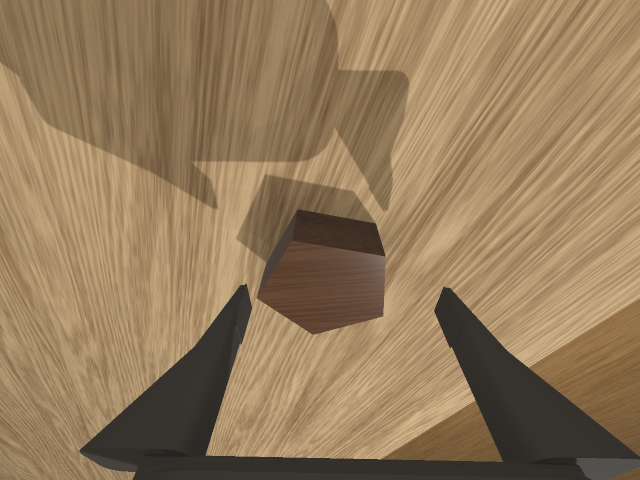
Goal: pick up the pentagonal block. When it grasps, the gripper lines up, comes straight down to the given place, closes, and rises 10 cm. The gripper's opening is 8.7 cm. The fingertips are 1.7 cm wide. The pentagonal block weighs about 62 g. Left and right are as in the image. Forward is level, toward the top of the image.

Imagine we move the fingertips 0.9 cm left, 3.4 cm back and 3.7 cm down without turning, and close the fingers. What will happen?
It's held firmly, and lifts cleanly.

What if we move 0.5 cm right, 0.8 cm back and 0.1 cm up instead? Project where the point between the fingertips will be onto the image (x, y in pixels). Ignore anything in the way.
[353, 310]
